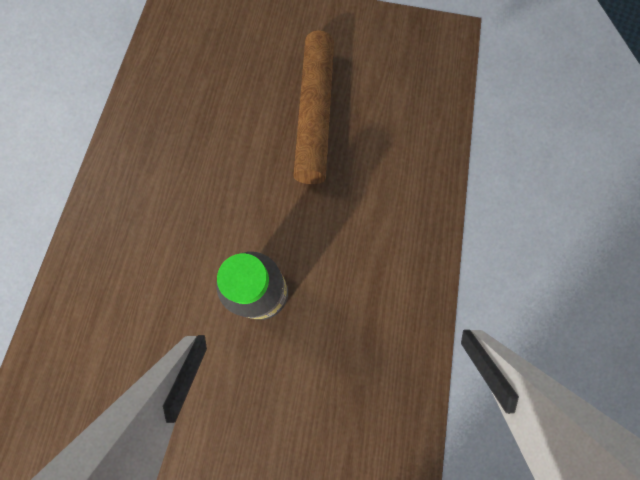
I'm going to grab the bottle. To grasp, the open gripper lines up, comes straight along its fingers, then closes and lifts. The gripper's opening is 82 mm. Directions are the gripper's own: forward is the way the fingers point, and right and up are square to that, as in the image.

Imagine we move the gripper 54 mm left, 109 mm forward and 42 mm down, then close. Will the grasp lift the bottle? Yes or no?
Yes

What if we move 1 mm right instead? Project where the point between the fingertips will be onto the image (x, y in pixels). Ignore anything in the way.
(337, 338)

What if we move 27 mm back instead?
(342, 405)

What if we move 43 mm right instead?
(466, 335)
